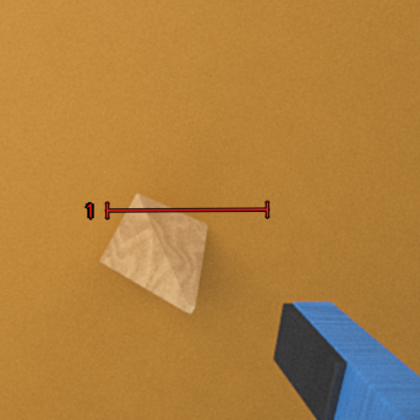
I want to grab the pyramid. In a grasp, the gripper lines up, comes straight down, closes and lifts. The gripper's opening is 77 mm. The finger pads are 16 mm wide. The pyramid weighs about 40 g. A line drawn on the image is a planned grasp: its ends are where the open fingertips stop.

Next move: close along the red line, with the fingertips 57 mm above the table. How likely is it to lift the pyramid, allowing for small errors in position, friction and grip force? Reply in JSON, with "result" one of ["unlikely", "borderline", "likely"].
{"result": "unlikely"}
